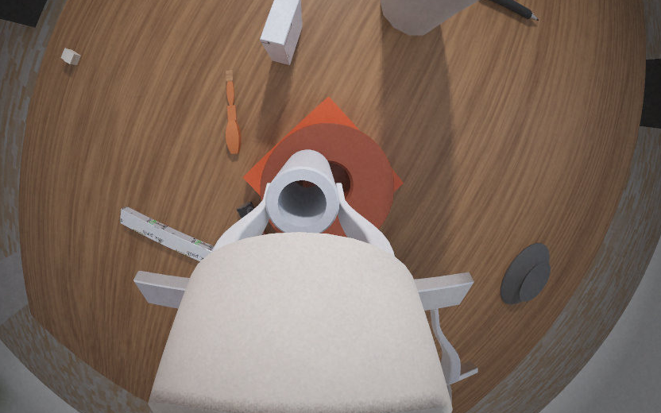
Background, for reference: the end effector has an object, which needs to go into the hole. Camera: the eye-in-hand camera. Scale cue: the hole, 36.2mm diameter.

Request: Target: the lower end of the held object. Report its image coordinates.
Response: x=307, y=172
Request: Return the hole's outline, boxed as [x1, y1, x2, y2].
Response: [305, 163, 350, 207]
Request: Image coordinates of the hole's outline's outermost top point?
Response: x=328, y=163
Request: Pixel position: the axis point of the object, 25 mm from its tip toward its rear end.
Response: x=306, y=179
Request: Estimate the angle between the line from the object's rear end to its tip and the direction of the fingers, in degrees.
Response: 19
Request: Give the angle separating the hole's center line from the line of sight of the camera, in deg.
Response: 14
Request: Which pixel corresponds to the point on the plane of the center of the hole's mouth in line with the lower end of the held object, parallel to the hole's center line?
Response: x=307, y=171
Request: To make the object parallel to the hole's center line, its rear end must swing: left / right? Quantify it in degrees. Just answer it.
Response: 2° right
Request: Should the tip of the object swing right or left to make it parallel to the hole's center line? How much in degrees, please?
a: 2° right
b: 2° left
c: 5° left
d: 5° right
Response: b
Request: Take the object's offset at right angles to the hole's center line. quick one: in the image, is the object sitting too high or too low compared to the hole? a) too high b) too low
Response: a
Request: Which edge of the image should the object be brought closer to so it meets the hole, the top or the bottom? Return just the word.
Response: bottom
